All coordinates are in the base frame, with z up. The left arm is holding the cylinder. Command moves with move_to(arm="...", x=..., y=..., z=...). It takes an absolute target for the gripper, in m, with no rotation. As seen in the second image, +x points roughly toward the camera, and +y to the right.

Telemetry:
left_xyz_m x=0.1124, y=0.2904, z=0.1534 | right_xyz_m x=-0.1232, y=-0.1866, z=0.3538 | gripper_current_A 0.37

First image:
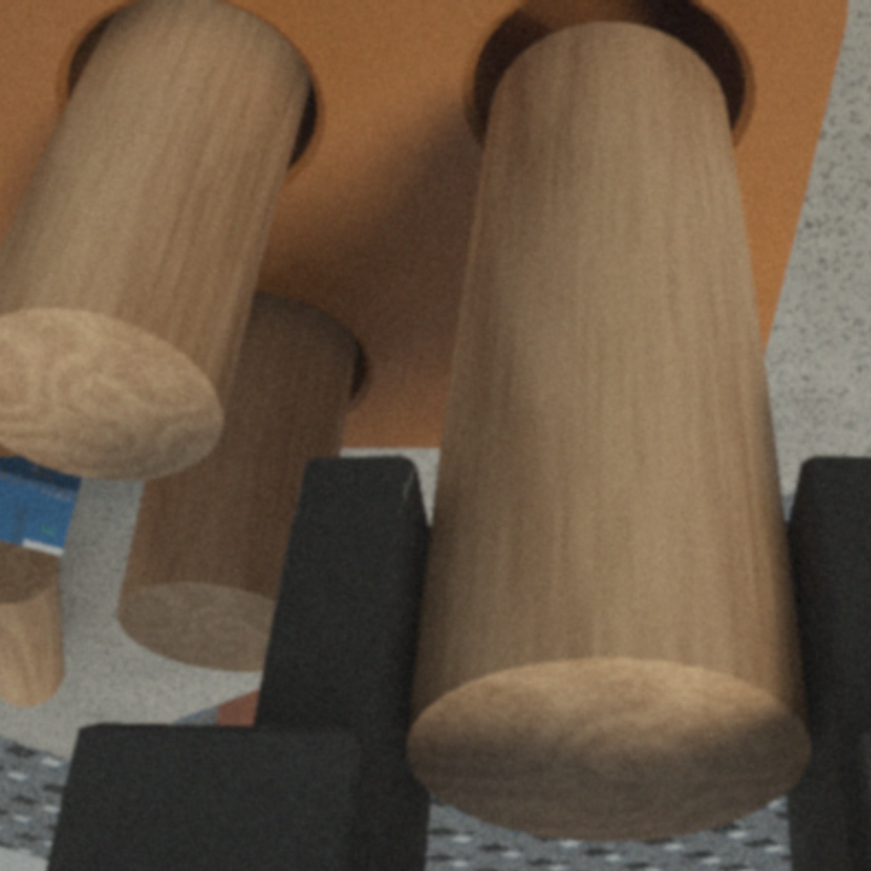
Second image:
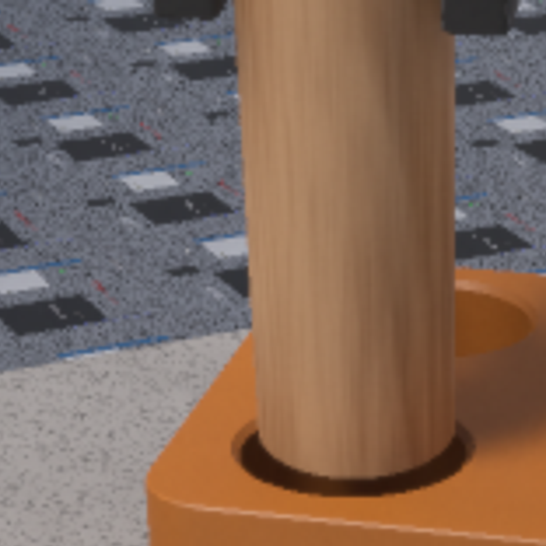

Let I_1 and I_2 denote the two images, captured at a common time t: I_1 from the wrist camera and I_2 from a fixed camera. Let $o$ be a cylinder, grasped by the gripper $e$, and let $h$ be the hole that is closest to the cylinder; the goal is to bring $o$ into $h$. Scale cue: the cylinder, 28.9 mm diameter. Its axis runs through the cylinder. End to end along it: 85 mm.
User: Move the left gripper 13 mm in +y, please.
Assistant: move_to(arm="left", x=0.1124, y=0.3034, z=0.1534)
